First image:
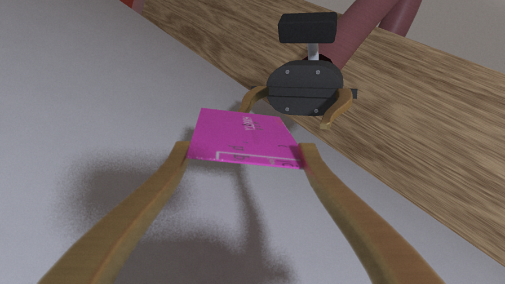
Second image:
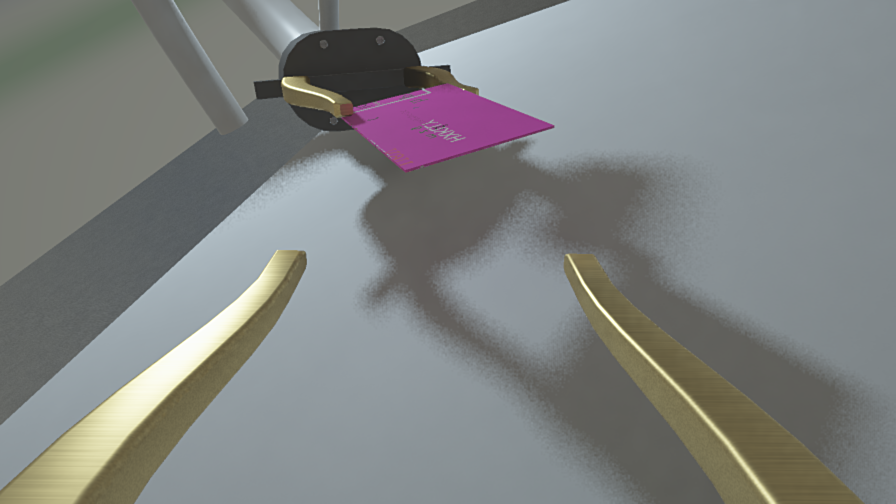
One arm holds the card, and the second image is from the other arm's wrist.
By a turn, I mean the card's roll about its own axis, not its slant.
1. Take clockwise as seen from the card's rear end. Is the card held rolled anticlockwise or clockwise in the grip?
clockwise
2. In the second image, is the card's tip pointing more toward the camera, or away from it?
toward
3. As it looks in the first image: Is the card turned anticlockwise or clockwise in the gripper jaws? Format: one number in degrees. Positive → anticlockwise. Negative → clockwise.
-7
